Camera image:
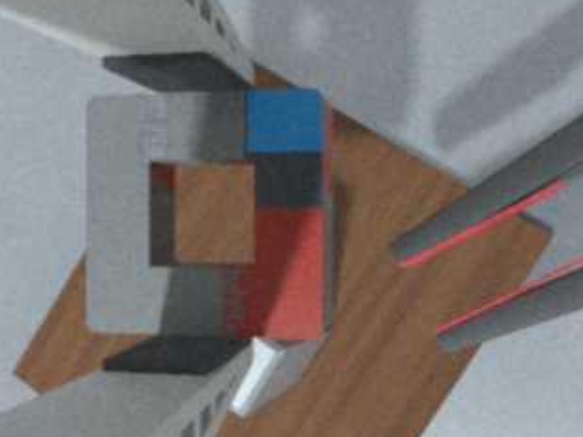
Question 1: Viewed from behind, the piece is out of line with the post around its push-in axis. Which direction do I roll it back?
Clockwise

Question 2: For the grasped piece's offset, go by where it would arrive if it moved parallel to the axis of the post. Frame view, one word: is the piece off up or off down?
up

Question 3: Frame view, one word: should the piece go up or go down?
down

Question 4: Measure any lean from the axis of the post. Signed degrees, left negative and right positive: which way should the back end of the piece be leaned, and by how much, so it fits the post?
-3°

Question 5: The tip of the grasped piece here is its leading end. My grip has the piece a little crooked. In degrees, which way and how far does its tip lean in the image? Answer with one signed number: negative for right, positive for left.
3°

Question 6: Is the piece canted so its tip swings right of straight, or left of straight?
Left

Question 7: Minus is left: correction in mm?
-2 mm

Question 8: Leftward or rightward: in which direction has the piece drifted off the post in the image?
Rightward

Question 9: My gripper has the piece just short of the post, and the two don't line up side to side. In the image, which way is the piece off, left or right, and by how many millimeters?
Right, 2 mm

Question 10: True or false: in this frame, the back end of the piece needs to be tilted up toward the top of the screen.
True

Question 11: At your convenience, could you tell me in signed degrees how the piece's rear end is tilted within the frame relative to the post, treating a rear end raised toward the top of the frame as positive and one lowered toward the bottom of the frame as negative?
-3°
